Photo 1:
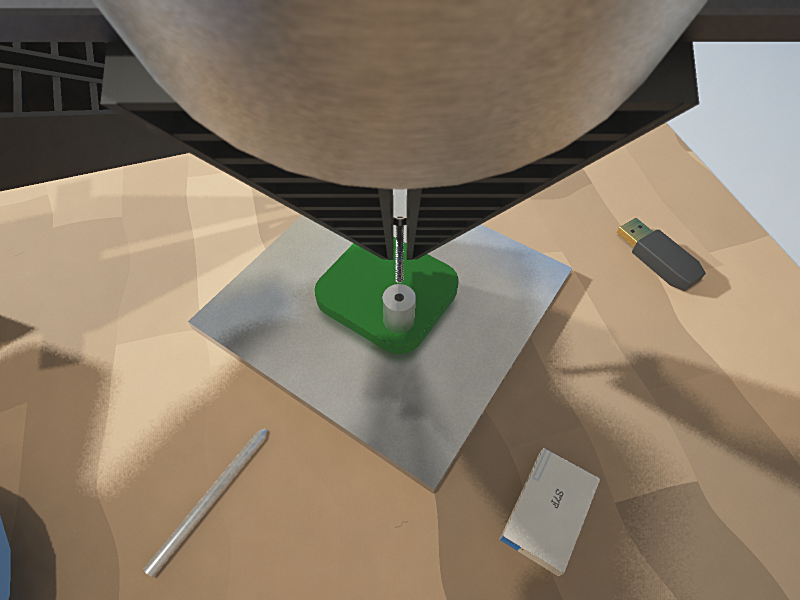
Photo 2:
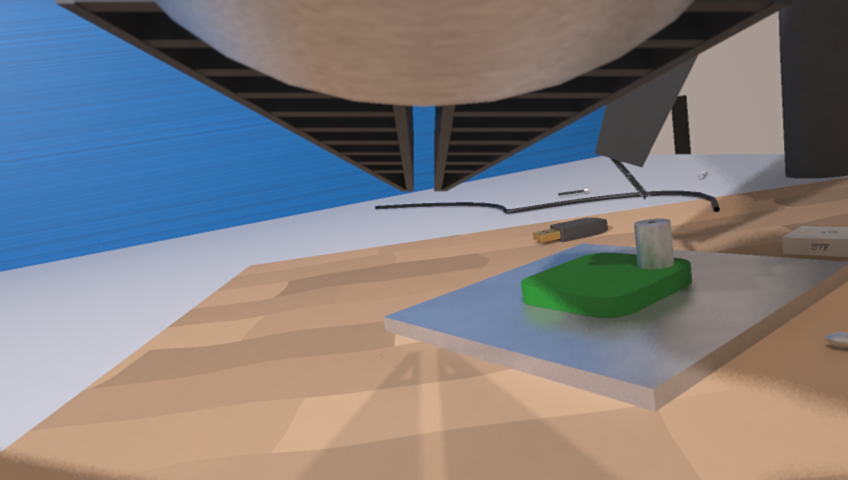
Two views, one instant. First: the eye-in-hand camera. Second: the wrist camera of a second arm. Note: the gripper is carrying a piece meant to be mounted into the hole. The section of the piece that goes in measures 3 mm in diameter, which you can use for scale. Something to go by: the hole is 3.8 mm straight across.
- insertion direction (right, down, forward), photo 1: [-0.01, 0.57, 0.82]
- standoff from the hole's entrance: 9 mm
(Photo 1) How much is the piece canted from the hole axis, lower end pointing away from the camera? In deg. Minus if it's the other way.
-33
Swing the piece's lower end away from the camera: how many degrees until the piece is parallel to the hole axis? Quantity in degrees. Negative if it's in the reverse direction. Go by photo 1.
33
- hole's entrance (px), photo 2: (651, 222)
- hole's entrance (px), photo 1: (399, 297)
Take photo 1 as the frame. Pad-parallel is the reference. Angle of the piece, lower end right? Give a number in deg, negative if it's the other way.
-1
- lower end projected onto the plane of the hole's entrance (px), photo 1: (399, 295)
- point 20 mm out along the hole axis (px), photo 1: (399, 265)
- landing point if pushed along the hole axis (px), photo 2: (649, 222)
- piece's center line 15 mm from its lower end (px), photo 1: (399, 242)
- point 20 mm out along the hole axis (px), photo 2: (647, 168)
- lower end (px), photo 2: (647, 197)
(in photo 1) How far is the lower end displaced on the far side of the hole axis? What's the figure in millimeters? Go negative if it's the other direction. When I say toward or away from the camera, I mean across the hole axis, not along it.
1
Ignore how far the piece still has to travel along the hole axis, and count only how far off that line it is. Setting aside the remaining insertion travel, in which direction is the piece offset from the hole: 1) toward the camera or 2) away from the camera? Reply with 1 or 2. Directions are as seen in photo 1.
2
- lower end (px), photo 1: (399, 281)
